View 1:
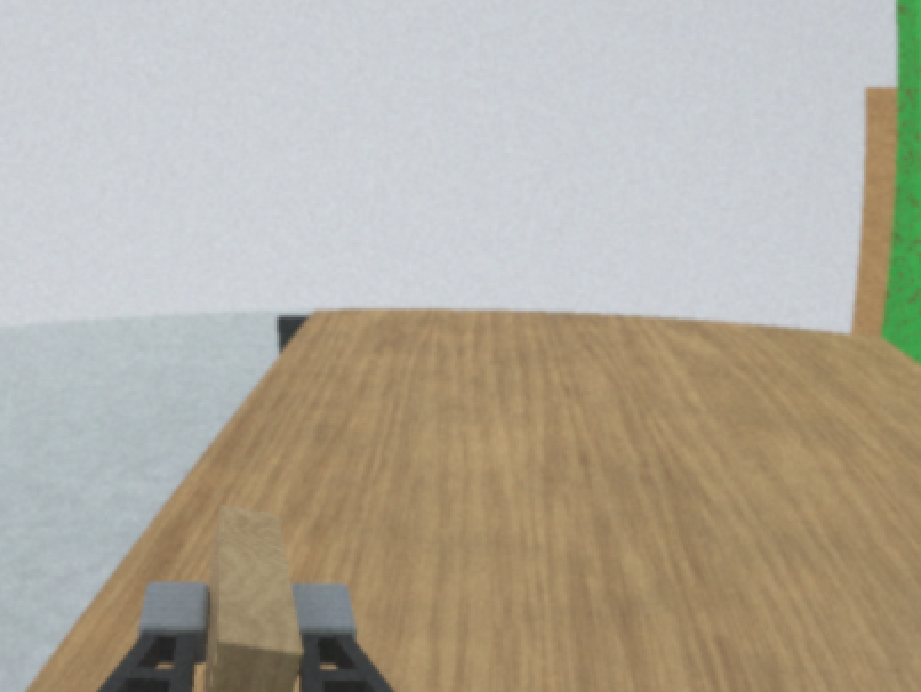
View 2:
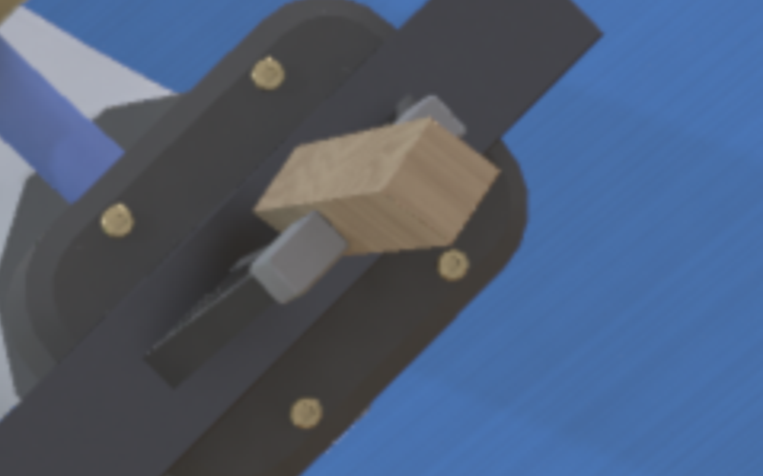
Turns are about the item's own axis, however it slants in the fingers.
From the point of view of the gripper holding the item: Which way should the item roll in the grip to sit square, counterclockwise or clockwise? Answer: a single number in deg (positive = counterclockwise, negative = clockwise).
11
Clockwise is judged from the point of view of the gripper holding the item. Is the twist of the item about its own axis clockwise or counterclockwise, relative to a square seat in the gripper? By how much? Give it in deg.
clockwise, 11°
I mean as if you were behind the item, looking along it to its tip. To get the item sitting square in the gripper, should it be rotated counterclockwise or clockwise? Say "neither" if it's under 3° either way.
counterclockwise
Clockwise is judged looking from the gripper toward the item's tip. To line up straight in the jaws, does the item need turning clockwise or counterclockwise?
counterclockwise
